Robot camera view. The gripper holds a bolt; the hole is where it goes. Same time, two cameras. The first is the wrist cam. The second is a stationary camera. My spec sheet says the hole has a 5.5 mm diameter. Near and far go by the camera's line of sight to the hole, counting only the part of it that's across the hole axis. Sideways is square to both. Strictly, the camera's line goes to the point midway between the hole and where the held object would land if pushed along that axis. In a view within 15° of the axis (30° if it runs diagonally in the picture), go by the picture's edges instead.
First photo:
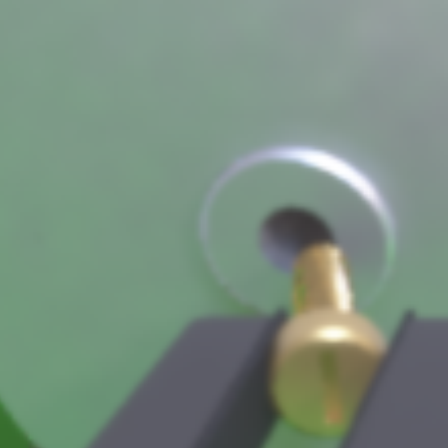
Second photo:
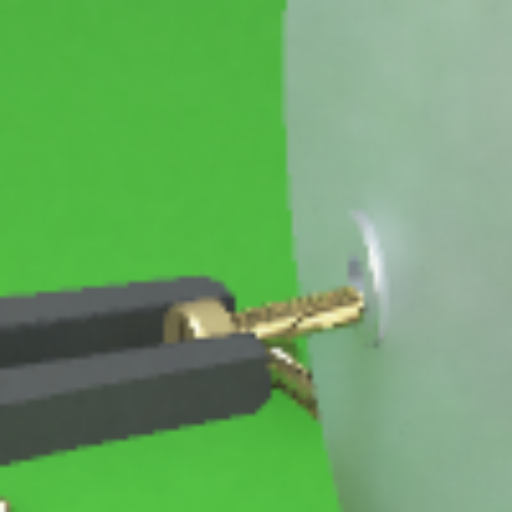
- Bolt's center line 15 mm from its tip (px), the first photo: [328, 353]
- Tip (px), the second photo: [354, 304]
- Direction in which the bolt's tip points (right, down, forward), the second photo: [0.79, -0.13, 0.60]
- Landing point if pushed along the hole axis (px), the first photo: [323, 266]
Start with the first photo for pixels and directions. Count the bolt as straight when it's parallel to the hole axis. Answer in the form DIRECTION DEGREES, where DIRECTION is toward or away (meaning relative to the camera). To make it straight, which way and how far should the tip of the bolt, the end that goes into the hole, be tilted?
toward 13
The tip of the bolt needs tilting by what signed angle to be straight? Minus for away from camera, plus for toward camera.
+13°
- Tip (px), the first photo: [320, 270]
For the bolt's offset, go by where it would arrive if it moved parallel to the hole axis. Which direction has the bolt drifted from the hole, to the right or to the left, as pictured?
It has drifted to the right.
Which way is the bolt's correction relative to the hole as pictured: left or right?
Left
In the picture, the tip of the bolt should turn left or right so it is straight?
right
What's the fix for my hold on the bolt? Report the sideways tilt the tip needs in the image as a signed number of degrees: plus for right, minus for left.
12°
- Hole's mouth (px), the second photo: [356, 279]
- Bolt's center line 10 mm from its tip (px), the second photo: [271, 323]
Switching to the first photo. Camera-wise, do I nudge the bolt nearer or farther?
nearer
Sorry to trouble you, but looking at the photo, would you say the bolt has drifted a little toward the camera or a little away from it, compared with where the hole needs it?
away
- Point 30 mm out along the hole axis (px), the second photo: [63, 320]
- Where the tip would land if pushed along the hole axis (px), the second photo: [361, 303]
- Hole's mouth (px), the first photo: [296, 241]
